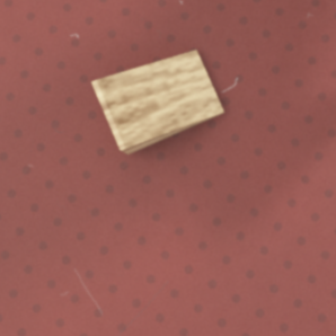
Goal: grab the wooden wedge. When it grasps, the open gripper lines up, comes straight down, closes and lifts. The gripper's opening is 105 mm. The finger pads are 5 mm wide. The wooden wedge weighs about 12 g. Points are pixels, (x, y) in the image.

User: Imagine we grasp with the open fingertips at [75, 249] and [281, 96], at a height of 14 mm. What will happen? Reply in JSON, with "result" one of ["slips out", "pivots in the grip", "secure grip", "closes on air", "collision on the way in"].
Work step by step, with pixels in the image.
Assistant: Way in: clear.
Between the pads: nothing. They close 13 mm to the side of it.
Answer: {"result": "closes on air"}
